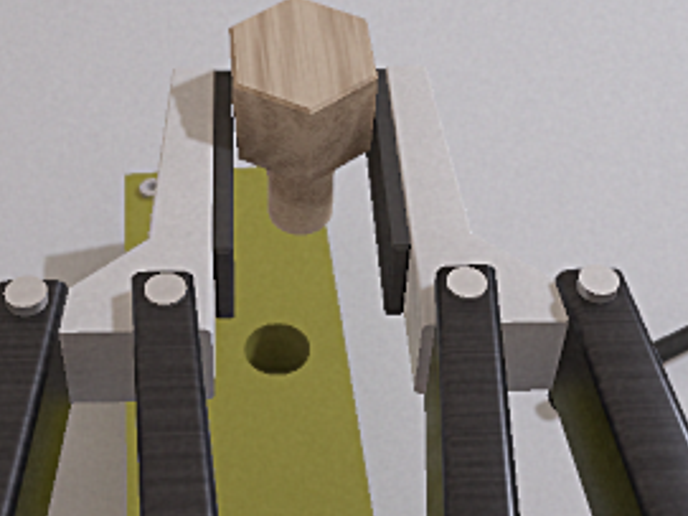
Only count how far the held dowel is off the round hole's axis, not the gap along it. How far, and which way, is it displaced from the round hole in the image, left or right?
3.2 mm right

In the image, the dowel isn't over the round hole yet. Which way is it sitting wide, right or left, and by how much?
Right, 3.2 mm

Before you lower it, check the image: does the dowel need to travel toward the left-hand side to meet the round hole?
Yes

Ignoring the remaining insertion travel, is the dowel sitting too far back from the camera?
No.

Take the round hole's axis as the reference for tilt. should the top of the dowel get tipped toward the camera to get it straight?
no
